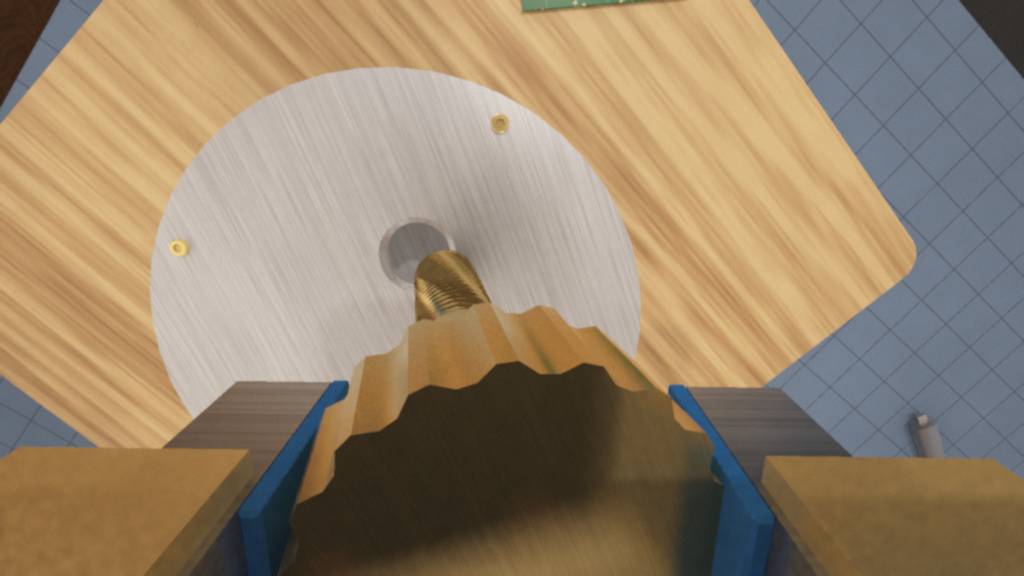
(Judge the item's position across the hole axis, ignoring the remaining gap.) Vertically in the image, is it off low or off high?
Low

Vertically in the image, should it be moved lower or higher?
Higher

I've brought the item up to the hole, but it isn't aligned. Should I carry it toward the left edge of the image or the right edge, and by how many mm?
The left edge, 9 mm

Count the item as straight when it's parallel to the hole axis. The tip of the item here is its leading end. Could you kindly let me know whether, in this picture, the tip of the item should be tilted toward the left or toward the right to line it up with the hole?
The tip should be tilted toward the right.

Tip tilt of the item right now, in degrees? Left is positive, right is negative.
+8.4°
